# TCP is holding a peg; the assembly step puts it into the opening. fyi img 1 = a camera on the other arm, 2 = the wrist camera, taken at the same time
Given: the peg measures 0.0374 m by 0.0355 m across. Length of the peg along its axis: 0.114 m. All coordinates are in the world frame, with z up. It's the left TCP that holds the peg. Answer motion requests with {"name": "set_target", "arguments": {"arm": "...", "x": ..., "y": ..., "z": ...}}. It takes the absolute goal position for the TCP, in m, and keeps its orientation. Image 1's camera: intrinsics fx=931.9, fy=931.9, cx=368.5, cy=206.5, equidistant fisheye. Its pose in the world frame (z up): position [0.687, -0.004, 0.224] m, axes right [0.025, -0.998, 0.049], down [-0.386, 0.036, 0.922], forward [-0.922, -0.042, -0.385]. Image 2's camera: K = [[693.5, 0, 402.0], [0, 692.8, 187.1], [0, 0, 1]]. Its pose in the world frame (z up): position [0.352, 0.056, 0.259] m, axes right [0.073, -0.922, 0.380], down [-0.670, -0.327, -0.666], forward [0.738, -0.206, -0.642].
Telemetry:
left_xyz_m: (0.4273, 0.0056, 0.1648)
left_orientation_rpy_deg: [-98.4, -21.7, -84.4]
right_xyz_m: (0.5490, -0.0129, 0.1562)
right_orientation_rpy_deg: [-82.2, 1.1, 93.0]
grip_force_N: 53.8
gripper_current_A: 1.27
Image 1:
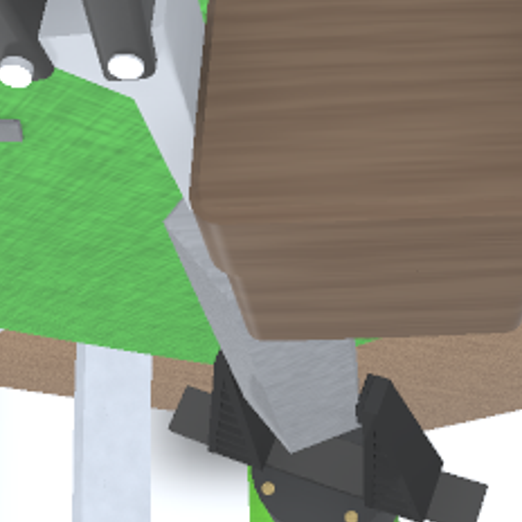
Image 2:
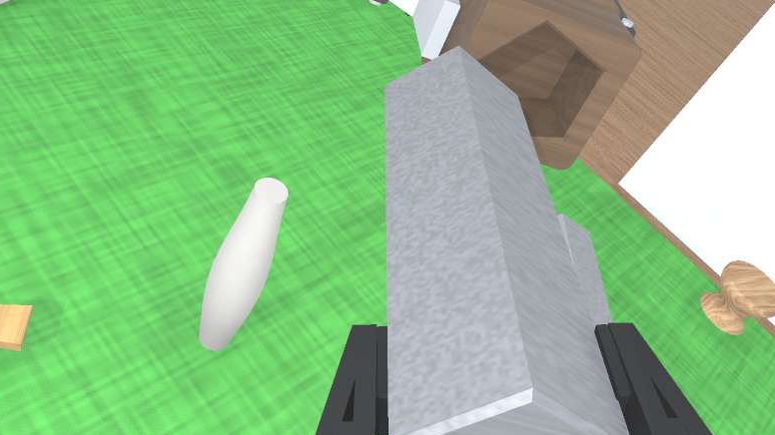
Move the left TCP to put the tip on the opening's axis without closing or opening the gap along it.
{"name": "set_target", "arguments": {"arm": "left", "x": 0.4297, "y": -0.0188, "z": 0.1745}}

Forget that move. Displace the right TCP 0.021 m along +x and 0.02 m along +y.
{"name": "set_target", "arguments": {"arm": "right", "x": 0.5700, "y": 0.0071, "z": 0.1562}}
